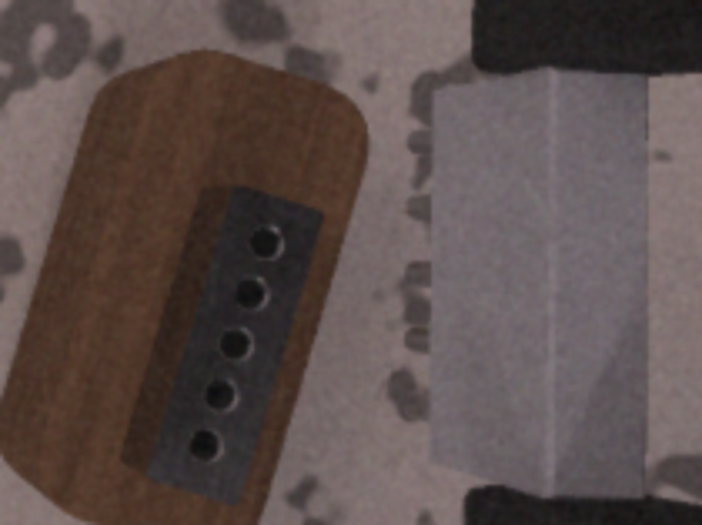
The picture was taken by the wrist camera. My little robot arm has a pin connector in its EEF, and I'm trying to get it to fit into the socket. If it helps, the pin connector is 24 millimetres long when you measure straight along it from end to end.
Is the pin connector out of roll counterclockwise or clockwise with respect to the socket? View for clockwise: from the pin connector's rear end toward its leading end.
Counterclockwise
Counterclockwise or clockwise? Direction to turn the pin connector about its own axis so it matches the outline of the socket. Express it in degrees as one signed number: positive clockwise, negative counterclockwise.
+15
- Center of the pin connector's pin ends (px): (417, 273)
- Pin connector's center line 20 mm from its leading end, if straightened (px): (571, 285)
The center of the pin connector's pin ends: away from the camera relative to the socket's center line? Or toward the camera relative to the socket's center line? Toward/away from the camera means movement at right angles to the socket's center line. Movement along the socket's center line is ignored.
Away
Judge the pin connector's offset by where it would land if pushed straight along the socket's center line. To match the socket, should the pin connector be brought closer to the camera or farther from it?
Closer
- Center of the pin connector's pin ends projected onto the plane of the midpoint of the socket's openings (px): (274, 262)
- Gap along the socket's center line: 28.0 mm
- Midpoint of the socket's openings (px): (236, 344)
